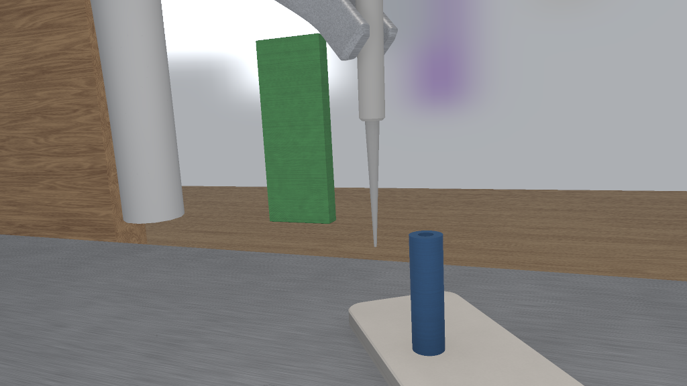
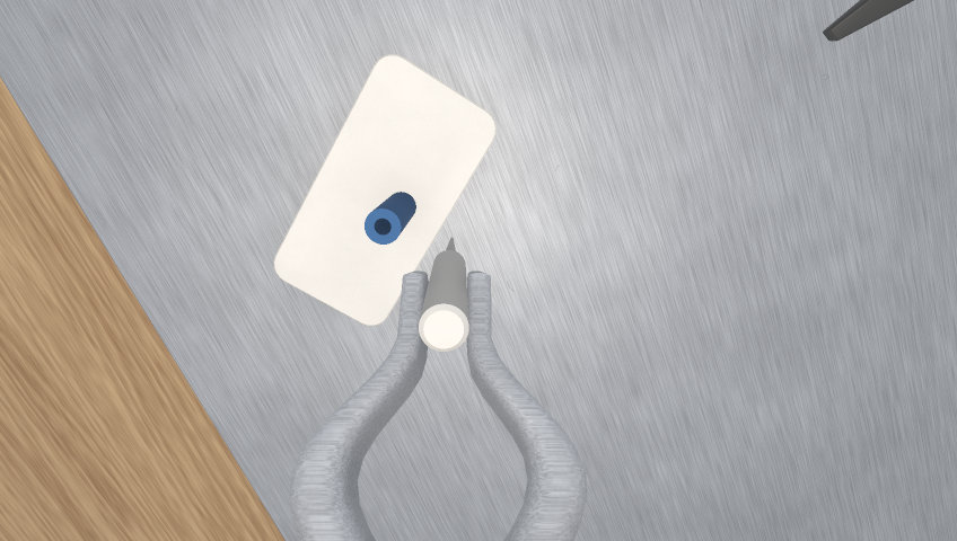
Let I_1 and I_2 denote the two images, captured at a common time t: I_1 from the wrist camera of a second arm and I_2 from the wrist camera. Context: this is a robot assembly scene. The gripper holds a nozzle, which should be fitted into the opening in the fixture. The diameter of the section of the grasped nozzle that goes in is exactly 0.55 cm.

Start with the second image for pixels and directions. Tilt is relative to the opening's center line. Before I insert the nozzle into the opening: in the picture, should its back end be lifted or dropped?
Dropped
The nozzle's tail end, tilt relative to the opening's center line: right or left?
Right
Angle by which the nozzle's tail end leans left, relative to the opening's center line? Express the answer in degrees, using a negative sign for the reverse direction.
-2
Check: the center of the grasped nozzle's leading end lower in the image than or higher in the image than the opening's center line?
Lower
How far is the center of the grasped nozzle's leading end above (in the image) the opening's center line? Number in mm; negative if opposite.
-4.9
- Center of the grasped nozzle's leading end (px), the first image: [375, 246]
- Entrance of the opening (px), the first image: [425, 234]
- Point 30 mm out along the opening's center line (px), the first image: [424, 164]
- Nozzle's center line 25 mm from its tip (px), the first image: [373, 184]
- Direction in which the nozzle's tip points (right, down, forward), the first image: [0.04, 0.97, 0.23]
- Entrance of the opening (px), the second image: [382, 226]
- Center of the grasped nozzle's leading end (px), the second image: [451, 238]
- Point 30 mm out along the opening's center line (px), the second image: [366, 243]
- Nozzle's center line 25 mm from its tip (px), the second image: [450, 250]
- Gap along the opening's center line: 0.2 mm
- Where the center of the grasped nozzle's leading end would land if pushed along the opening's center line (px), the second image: [451, 238]
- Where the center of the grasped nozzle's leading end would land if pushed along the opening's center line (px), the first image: [375, 246]
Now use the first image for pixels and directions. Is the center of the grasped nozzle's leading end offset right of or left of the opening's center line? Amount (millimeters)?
20.8 mm left
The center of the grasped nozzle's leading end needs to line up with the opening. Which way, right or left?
Right
